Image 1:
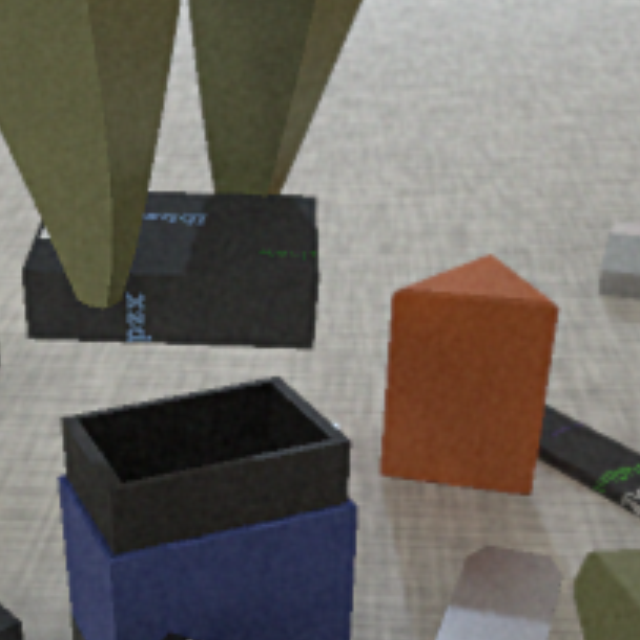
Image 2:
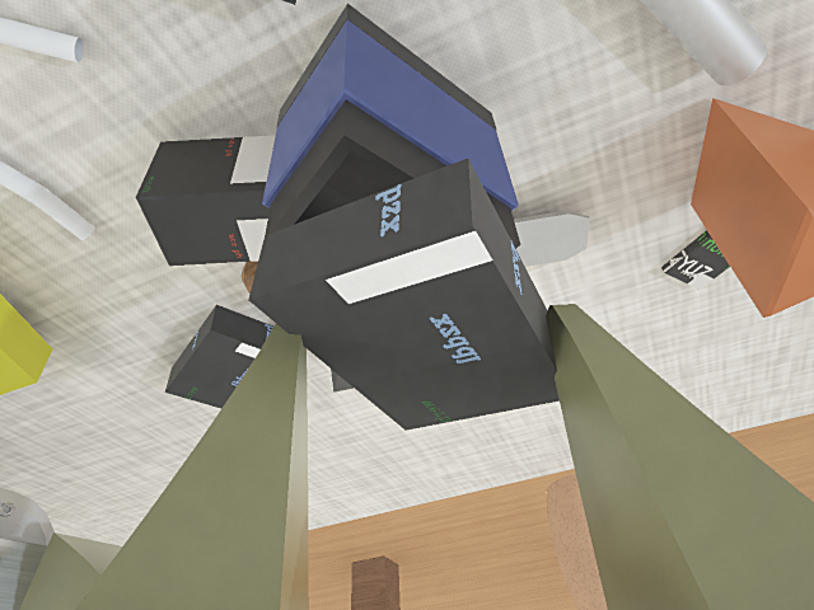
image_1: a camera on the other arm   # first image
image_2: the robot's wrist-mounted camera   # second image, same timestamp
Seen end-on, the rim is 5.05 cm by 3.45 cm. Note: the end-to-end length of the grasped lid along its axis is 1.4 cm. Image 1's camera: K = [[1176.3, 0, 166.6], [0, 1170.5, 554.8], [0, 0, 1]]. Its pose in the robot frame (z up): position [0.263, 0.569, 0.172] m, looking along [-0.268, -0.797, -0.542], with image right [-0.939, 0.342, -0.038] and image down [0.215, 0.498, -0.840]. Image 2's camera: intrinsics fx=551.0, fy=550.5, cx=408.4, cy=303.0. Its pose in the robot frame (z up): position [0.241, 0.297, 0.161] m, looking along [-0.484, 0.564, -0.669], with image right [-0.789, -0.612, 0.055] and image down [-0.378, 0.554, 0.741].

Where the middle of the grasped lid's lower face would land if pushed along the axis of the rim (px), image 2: (421, 213)
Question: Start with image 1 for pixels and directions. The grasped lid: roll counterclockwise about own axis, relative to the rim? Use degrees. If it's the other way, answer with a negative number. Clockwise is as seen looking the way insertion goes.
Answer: -25.0
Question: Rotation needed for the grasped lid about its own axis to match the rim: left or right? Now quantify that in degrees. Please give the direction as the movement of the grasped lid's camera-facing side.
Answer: Right, 25.0°
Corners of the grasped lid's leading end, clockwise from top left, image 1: (58, 253), (311, 261), (313, 350), (27, 340)
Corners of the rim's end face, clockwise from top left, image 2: (344, 134), (521, 244), (430, 321), (263, 242)
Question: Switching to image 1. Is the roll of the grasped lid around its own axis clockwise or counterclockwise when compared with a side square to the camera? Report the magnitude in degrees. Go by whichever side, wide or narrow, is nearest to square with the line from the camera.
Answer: Clockwise, 4.4°
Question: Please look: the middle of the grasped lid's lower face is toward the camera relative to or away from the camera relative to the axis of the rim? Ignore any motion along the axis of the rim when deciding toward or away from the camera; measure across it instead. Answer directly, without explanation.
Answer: Away
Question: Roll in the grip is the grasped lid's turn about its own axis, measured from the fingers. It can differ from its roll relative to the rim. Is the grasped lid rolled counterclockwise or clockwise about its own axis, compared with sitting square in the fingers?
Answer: Counterclockwise
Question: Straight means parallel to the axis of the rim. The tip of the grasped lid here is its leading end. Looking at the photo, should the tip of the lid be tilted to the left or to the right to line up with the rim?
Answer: To the right.
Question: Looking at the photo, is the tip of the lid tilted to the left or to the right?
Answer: To the left.
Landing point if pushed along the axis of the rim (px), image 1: (181, 408)
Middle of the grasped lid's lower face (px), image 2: (430, 292)
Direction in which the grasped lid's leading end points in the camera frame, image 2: [0.03, -0.80, 0.60]
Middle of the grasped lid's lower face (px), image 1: (177, 298)
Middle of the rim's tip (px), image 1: (201, 428)
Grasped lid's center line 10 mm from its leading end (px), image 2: (430, 334)
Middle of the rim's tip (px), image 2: (394, 243)
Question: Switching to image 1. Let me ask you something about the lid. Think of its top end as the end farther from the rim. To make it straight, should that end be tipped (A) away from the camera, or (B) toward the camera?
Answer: A
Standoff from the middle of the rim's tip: 24.5 mm
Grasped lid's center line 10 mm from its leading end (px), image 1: (177, 252)
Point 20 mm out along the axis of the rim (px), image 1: (199, 337)
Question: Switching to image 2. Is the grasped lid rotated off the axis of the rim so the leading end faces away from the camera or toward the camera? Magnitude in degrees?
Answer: Toward, 4.7°
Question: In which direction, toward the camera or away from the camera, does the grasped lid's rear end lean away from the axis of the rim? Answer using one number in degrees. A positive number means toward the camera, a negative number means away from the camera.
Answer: -4.7
